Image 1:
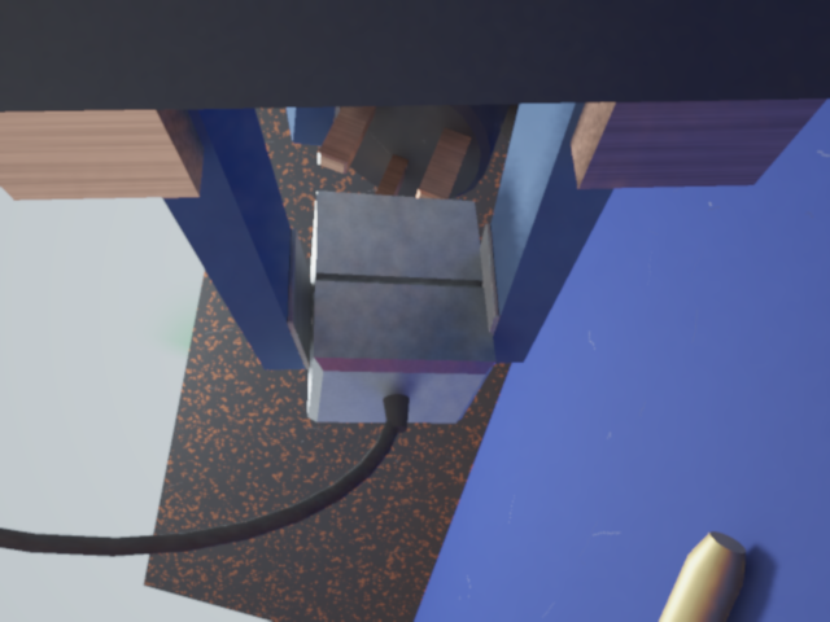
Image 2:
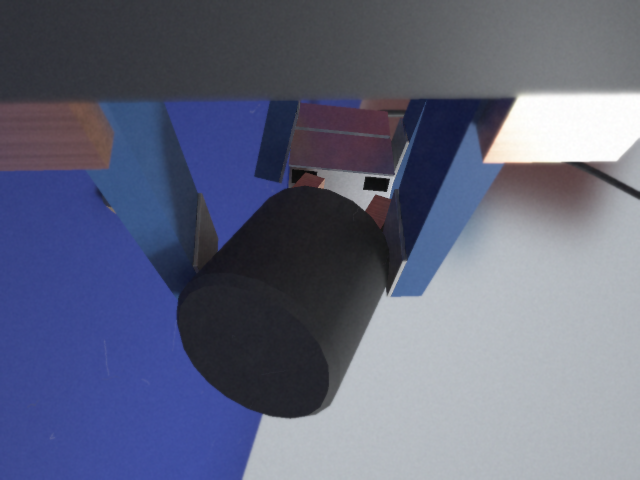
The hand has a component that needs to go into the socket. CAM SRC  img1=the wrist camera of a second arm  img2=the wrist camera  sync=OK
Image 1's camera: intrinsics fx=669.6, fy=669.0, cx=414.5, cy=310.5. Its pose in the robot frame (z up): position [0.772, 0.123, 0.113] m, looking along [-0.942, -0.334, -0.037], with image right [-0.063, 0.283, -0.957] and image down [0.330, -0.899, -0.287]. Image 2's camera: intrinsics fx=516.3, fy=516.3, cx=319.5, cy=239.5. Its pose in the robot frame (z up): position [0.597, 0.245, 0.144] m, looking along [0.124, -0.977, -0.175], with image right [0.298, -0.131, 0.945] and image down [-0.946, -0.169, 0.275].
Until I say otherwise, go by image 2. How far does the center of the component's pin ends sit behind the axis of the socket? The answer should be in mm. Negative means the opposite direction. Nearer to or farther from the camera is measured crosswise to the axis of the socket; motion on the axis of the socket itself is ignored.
-0.5
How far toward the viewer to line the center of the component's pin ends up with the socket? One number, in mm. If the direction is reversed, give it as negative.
-0.5
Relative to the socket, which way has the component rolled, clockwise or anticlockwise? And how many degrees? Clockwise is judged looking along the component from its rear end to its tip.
0 deg
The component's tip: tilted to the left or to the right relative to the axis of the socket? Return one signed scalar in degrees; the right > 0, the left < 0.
+20
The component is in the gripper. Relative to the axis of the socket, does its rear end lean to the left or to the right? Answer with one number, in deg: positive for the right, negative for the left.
-20
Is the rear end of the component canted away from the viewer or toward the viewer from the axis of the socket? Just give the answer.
toward
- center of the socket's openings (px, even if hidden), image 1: [388, 235]
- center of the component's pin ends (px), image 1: [376, 208]
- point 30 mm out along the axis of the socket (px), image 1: [383, 135]
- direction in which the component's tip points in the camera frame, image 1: [-0.32, 0.84, -0.44]
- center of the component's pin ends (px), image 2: [344, 217]
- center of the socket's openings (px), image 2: [336, 204]
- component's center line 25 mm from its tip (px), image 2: [313, 264]
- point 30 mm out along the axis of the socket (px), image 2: [335, 275]
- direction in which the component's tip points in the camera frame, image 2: [0.38, -0.54, 0.76]
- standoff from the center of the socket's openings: 6.6 mm
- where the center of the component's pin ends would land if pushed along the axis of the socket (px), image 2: [344, 203]
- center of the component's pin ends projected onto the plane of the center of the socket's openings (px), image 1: [377, 232]
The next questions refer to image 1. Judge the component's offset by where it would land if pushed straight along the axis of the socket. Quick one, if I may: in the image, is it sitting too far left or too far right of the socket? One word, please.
left
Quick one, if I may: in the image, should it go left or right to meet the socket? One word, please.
right
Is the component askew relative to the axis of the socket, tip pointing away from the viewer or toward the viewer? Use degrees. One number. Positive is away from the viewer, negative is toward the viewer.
+3
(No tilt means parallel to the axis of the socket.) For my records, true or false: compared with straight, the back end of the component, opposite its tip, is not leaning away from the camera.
True
